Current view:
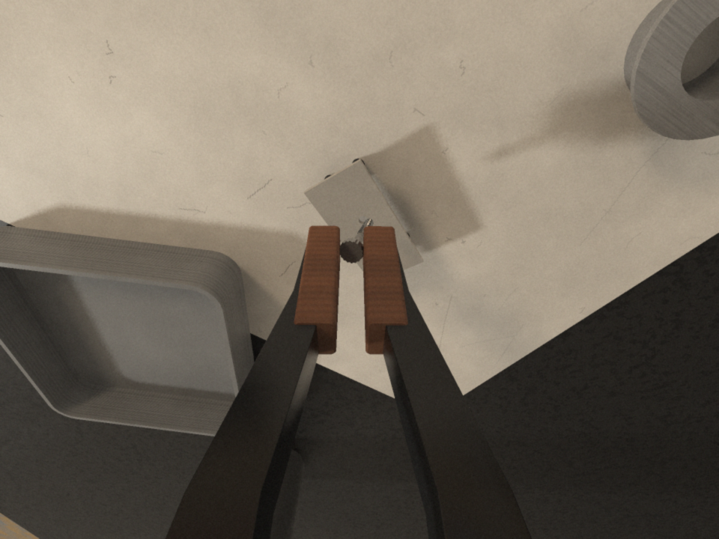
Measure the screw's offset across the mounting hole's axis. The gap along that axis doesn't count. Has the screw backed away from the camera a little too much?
No
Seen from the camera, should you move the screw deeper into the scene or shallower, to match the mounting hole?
Deeper
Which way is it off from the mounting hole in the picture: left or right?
Right
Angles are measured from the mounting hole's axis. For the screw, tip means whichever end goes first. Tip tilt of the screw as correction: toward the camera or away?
As correction, the tip should be tilted 8° toward the camera.
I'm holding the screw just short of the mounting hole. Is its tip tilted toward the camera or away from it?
Away from the camera.
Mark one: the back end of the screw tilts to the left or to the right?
left
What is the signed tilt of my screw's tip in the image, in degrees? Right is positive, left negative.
11°
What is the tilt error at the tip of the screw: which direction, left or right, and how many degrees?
Right, 11°
